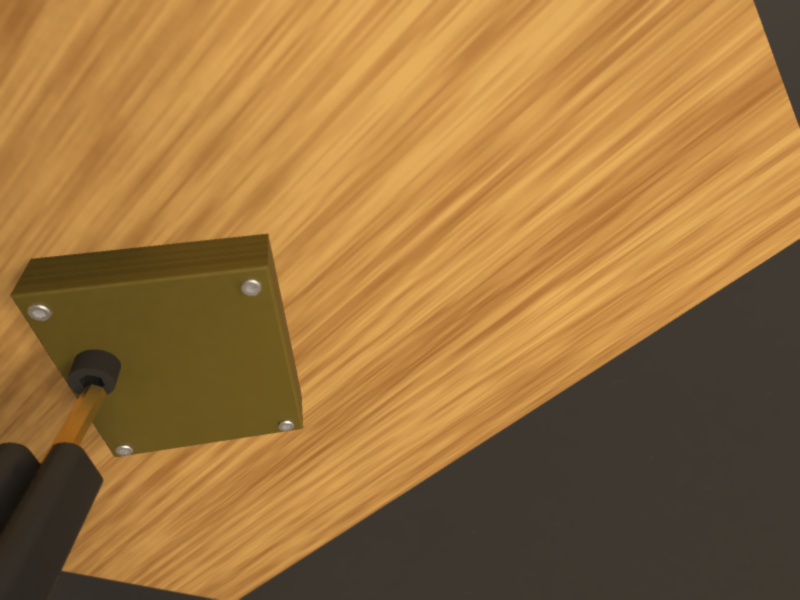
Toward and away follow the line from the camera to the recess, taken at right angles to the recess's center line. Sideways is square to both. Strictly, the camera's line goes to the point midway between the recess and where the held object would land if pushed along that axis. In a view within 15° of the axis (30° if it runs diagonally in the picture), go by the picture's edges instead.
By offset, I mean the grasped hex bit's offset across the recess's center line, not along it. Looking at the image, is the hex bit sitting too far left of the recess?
No
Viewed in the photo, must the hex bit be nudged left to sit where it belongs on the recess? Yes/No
Yes
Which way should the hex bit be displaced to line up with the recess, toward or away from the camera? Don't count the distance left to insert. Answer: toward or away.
toward
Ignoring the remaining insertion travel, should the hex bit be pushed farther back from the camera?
No.
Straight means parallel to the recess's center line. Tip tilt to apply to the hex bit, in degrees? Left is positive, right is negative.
+9°
